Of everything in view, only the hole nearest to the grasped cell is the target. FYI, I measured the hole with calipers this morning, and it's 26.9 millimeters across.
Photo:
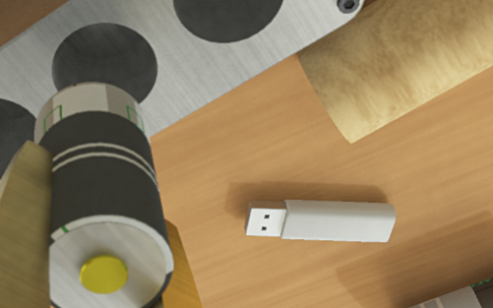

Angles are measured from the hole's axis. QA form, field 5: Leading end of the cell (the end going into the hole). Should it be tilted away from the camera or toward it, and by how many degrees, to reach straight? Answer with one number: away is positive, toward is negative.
-3°
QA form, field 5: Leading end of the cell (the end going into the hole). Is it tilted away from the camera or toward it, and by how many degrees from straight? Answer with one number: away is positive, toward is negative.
3°
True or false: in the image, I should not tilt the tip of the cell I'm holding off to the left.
True
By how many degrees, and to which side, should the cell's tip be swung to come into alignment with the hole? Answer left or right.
2 degrees, right
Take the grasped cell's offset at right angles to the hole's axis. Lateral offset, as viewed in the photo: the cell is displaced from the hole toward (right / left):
Left
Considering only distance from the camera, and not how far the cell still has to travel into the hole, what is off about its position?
It is too far from the camera
